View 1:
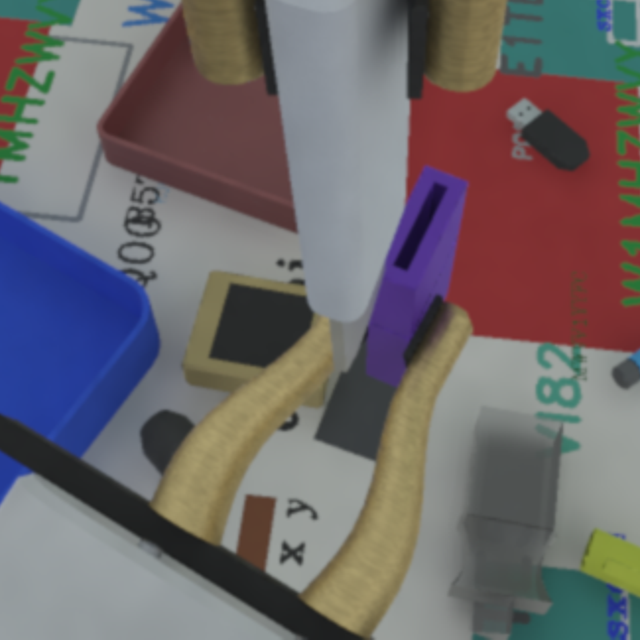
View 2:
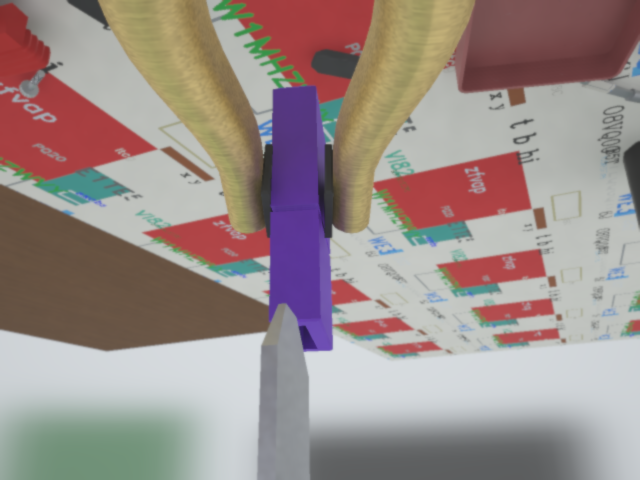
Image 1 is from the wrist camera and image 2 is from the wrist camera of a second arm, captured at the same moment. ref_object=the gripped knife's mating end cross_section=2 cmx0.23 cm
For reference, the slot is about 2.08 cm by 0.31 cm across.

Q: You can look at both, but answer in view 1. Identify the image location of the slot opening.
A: (421, 225)
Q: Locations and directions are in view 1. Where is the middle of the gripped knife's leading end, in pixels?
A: (360, 335)
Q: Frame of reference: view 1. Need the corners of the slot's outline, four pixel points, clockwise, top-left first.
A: (434, 181), (448, 187), (407, 271), (392, 265)
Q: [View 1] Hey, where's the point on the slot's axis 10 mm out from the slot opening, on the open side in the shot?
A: (424, 199)
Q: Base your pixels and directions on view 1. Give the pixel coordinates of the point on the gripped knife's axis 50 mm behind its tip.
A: (355, 208)
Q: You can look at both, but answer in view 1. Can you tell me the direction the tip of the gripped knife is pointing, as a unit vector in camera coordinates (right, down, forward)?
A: [-0.02, 0.50, 0.87]
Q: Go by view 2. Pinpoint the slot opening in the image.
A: (304, 338)
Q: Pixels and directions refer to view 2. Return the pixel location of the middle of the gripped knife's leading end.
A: (287, 311)
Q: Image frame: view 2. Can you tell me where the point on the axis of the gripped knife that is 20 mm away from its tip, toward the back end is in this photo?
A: (286, 449)
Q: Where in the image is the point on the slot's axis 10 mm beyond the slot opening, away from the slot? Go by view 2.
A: (304, 390)
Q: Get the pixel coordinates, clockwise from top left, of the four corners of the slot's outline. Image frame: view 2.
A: (288, 326), (305, 325), (317, 348), (303, 349)
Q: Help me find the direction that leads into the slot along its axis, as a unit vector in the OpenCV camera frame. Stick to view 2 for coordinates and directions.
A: [-0.02, -0.92, 0.39]
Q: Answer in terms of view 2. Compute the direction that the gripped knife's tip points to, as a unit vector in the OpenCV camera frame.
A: [-0.02, -0.90, 0.44]
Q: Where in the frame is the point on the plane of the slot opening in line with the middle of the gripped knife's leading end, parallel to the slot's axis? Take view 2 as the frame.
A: (287, 300)
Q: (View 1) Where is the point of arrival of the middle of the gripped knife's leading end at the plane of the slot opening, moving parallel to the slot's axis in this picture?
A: (360, 339)
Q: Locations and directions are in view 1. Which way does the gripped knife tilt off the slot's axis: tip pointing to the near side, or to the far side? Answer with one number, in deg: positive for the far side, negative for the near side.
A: 3
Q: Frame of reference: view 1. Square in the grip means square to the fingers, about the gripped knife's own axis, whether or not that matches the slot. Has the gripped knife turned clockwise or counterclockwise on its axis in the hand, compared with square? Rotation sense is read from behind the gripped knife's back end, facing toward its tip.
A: clockwise
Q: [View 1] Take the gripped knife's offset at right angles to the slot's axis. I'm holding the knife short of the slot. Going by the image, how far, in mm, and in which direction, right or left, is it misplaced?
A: 9.6 mm, left
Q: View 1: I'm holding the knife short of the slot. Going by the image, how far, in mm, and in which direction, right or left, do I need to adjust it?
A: 9.6 mm, right
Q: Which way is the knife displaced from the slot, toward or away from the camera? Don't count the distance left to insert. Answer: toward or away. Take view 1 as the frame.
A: toward
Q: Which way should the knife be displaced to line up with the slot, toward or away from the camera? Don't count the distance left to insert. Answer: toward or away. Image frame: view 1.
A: away
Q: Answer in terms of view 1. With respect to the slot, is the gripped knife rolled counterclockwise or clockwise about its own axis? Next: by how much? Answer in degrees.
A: counterclockwise, 5°
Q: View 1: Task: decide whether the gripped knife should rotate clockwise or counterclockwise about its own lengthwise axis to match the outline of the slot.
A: clockwise
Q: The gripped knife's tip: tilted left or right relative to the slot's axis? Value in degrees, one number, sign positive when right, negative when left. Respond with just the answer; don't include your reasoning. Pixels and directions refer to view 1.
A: 1
